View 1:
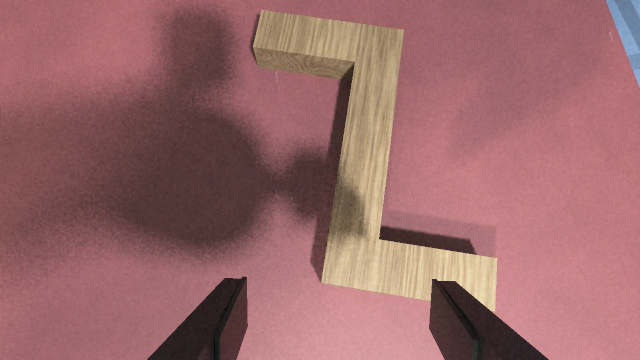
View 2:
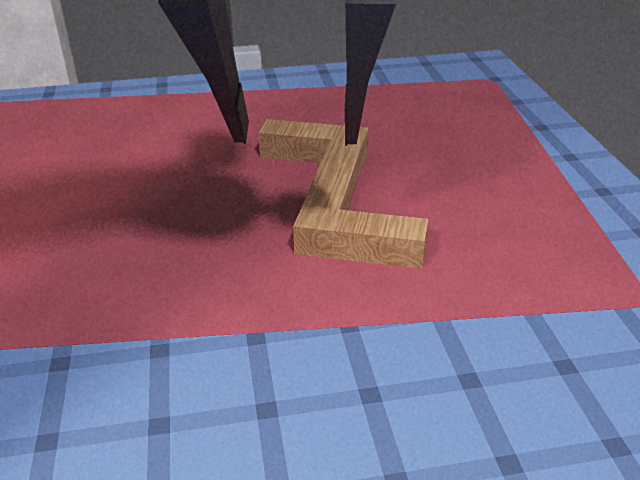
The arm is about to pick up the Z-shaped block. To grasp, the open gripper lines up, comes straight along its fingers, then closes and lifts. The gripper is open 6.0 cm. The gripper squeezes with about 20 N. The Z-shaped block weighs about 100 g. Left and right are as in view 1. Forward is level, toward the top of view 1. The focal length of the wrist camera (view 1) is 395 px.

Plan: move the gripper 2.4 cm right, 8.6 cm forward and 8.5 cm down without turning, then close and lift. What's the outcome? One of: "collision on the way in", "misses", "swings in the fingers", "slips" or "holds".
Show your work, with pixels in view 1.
Open fingertips: [319, 145] and [420, 146]
Their height above the table: 1.2 cm
Way in: clear.
The fingers overlap it by 1.7 cm from their tips.
Width at the pads: 2.9 cm
Once gripped, the pads press on it head-on.
Weight: about 100 g
Center of mass: [363, 151]
The pads can hold that.
Answer: holds

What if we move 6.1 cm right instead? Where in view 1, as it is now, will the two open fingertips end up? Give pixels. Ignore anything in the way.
[433, 301] and [616, 303]

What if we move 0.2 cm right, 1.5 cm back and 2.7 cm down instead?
[263, 341] and [420, 343]
